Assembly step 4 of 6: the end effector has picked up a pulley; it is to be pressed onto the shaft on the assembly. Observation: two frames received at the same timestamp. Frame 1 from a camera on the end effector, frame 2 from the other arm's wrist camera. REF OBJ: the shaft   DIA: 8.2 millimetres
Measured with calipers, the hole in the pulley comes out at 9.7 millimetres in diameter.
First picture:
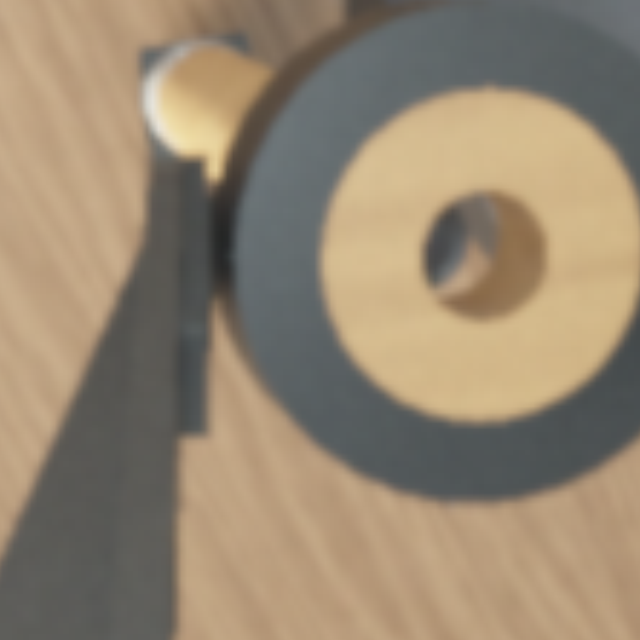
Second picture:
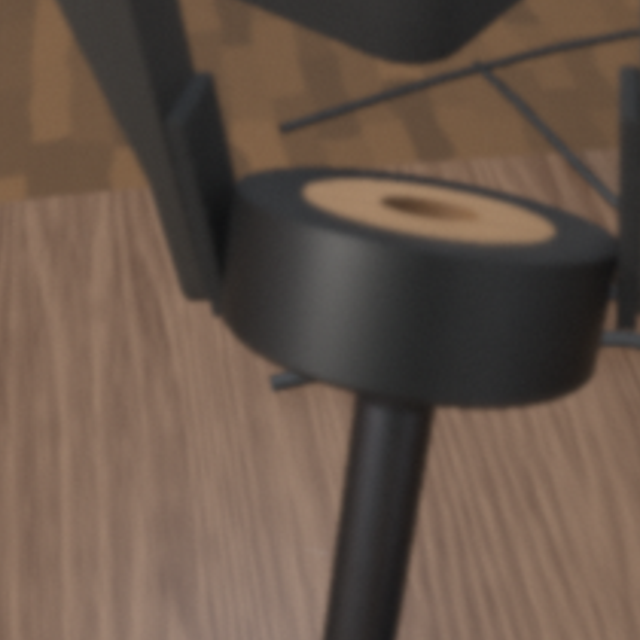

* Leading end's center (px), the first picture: (438, 235)
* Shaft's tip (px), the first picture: (424, 246)
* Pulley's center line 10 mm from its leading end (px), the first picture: (473, 250)
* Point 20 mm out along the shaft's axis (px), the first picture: (490, 290)
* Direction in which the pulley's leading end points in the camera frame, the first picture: [-0.18, -0.11, 0.98]
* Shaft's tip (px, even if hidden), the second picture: (398, 379)
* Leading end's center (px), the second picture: (408, 339)
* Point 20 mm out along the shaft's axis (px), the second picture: (426, 180)
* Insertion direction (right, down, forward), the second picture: [-0.11, 0.93, 0.34]
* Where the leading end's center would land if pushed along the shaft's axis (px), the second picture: (403, 374)
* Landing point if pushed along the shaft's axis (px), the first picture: (427, 228)

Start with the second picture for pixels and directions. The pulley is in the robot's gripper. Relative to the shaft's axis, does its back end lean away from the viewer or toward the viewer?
Away

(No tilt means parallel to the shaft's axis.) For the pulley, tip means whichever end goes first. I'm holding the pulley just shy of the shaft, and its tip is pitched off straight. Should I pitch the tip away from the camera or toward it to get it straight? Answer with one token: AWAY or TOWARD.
AWAY

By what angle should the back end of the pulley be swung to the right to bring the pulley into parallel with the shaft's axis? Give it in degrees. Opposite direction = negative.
-1

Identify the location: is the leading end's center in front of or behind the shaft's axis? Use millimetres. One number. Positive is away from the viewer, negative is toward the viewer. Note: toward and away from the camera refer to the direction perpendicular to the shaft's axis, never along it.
1
